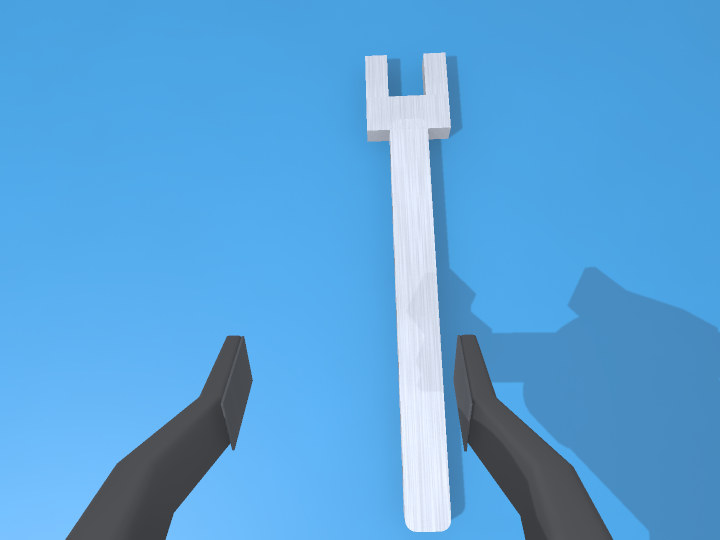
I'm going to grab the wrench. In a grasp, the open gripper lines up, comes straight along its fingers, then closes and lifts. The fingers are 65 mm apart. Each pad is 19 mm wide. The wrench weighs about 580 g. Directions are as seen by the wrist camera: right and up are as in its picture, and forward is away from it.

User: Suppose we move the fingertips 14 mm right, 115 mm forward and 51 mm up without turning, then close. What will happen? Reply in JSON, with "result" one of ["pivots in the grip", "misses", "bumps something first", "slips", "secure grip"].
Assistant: {"result": "secure grip"}

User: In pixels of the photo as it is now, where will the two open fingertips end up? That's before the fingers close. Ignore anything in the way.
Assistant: (319, 227) and (443, 225)

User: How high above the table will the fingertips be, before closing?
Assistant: 12 mm
